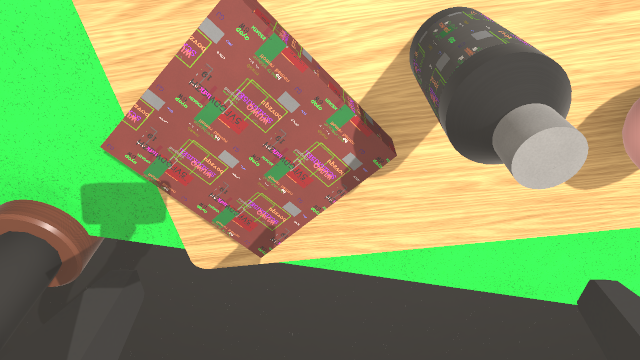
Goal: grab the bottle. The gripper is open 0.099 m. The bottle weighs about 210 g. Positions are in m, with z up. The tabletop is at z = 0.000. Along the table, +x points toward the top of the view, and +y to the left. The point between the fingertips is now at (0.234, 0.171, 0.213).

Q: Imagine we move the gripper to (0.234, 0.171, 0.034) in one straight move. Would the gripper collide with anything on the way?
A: Yes.

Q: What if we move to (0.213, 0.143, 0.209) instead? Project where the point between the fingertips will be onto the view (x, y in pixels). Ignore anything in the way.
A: (464, 329)

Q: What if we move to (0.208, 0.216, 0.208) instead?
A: (192, 333)

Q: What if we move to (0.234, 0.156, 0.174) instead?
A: (403, 186)
